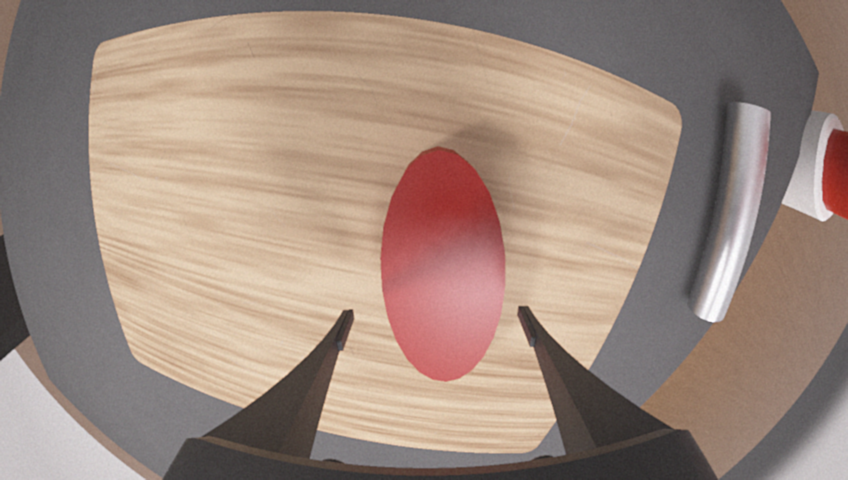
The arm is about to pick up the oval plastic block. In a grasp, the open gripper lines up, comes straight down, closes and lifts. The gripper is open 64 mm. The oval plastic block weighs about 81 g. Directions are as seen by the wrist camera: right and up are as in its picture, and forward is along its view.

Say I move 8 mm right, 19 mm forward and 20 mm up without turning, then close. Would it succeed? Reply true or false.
true

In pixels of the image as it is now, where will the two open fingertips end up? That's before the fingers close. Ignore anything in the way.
(380, 260) and (523, 256)

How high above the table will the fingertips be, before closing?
7 mm
